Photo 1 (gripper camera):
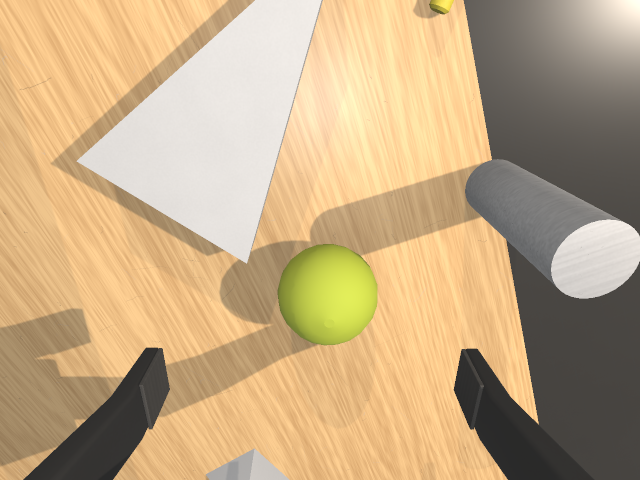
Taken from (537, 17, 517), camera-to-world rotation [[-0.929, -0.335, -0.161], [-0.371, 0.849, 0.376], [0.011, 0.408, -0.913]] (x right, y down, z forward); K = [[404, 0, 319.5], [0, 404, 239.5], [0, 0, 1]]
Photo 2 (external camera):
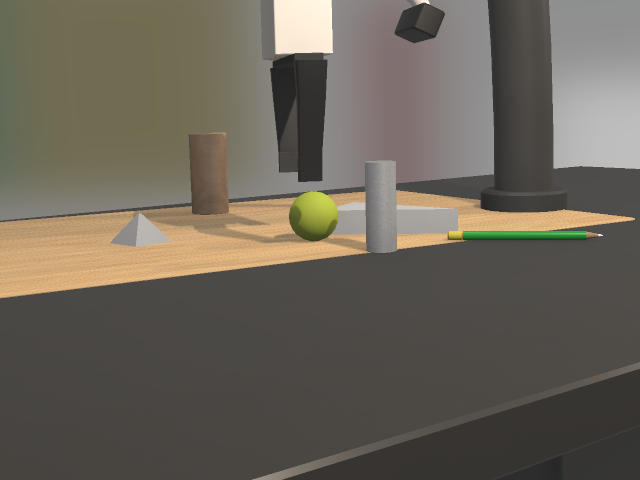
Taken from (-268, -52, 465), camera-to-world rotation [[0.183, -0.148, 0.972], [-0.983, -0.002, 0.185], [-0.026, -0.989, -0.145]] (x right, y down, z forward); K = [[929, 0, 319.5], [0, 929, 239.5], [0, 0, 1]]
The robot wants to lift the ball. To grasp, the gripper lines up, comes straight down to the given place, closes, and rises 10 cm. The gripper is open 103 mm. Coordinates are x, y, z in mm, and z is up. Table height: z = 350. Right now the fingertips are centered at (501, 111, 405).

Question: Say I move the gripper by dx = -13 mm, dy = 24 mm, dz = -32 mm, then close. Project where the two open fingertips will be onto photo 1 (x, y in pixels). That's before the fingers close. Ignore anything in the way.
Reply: (206, 366) and (433, 366)

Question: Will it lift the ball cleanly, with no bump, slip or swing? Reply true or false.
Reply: false

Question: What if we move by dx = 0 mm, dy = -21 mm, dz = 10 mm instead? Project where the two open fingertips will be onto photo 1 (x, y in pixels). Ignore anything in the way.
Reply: (171, 342) and (500, 344)
